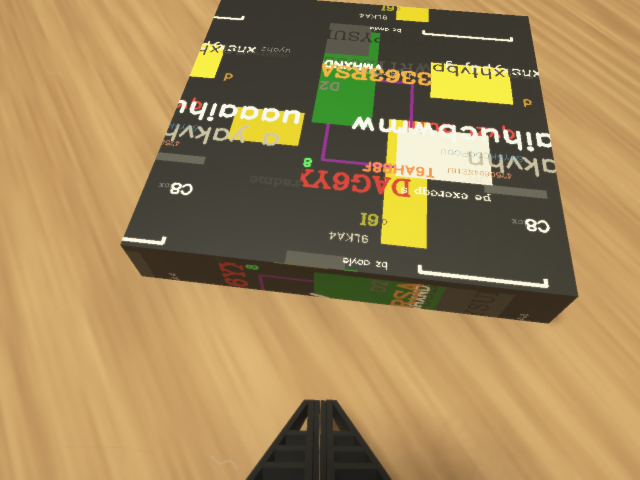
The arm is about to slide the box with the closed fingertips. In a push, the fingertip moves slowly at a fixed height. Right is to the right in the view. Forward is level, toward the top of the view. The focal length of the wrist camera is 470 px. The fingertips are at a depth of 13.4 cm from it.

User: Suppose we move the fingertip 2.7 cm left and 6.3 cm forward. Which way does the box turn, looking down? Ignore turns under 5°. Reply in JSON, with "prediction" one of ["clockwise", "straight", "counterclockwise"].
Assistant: {"prediction": "clockwise"}
